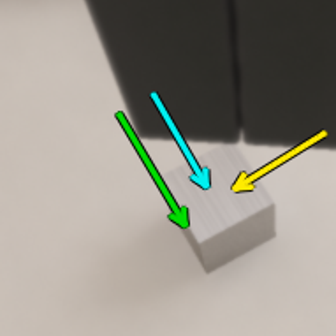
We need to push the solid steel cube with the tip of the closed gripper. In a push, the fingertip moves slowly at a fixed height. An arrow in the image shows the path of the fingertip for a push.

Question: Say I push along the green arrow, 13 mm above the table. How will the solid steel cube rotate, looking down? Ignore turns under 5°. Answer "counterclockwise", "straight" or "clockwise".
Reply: counterclockwise
